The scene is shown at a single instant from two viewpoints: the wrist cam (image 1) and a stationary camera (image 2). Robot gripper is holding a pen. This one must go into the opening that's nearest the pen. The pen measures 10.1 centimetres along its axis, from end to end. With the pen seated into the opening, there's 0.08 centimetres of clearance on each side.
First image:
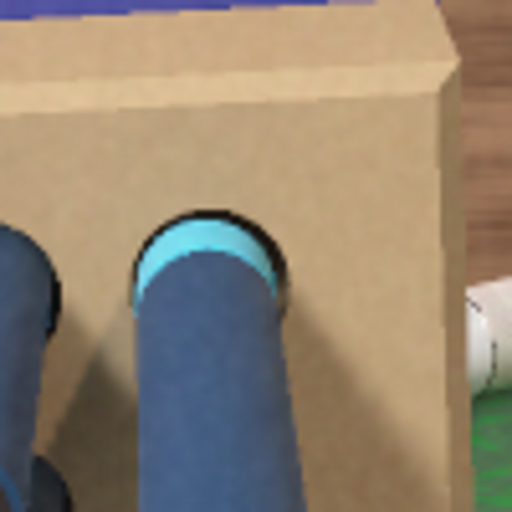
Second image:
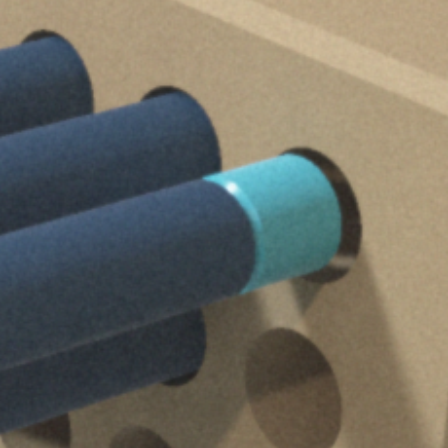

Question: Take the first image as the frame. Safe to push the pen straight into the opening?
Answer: Yes. It's lined up and straight, so push it straight in.

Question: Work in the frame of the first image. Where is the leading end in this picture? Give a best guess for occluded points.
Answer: [205, 283]

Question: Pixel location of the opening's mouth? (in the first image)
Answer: [210, 287]

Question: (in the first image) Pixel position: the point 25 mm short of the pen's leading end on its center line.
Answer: [211, 375]

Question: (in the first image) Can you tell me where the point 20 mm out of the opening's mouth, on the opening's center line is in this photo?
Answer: [213, 359]

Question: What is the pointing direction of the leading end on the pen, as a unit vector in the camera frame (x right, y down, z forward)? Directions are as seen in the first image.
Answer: [0.00, -0.28, 0.96]

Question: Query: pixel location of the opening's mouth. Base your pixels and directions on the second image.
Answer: [310, 215]

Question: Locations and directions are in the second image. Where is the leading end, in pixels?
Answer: [306, 210]

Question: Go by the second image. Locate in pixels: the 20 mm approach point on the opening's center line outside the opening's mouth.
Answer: [118, 272]

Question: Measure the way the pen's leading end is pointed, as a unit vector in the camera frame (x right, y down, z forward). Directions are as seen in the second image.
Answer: [0.79, -0.20, 0.58]

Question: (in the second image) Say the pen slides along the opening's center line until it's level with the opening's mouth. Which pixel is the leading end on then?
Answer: [308, 210]

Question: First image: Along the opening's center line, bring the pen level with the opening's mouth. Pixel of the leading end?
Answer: [205, 283]
